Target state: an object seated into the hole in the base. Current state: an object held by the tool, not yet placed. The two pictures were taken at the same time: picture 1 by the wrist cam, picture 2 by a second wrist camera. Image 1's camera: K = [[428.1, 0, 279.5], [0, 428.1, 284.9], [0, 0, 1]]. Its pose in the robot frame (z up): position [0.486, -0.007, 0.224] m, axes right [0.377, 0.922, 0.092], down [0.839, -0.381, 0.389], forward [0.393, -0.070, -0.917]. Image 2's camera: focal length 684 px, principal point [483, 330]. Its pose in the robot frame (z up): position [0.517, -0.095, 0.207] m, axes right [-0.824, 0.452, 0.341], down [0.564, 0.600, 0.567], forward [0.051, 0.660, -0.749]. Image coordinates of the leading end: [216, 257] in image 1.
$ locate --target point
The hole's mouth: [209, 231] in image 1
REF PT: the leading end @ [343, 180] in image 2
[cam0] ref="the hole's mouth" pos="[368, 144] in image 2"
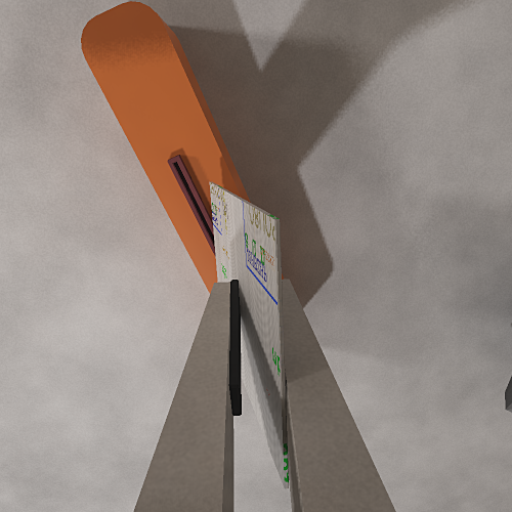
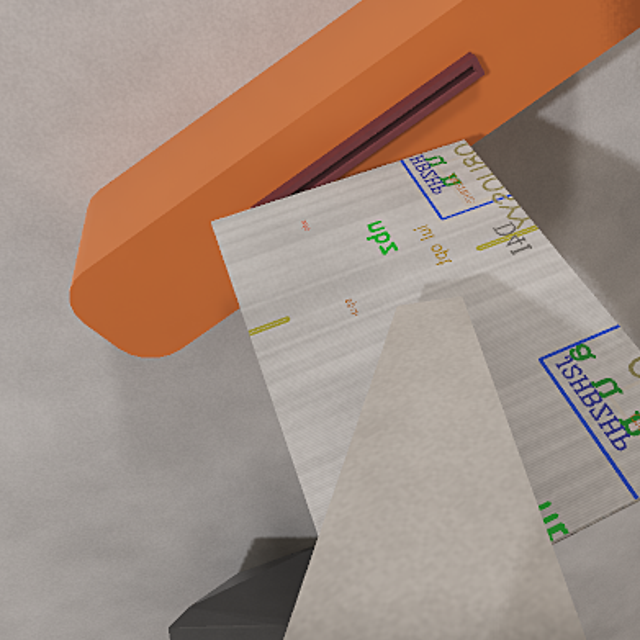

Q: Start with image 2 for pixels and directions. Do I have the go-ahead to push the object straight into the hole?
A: Not yet. Tilt the object's back end 2° left and 12° towards the camera, pivoting on its leading end. Twist it 21° counterclockwise, as seen from its back end. Shift the object 7.9 mm right and 0.9 mm towards the camera. Then push it straight in.
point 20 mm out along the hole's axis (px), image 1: [205, 248]
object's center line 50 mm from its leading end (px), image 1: [243, 303]
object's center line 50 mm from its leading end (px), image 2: [442, 349]
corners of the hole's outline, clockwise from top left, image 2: [266, 212], [468, 69], [471, 74], [270, 217]
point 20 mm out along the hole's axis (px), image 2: [390, 182]
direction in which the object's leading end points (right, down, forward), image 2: [-0.44, -0.67, 0.60]
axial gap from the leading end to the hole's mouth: 8.1 mm
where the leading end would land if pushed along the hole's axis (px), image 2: [336, 164]
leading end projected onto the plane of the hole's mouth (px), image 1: [217, 250]
